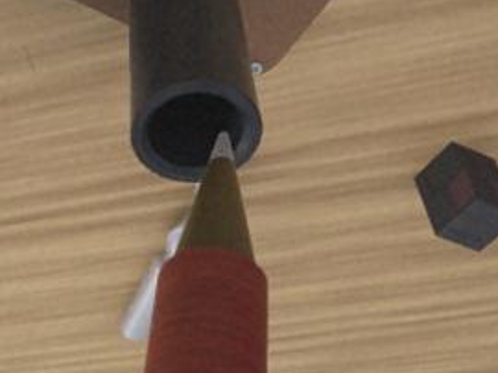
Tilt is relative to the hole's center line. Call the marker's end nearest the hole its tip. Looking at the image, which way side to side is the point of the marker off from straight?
Right
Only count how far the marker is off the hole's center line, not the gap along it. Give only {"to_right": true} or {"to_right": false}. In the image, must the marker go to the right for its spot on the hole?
{"to_right": false}
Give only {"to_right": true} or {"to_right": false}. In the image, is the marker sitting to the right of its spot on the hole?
{"to_right": true}
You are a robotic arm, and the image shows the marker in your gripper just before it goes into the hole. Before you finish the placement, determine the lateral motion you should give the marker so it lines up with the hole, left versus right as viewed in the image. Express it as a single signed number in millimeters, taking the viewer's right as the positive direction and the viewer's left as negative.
-5.6 mm
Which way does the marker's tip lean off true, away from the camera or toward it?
Away
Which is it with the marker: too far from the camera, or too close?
Too close to the camera, 1.2 mm.
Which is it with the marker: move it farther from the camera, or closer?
Move it farther from the camera, 1.2 mm.
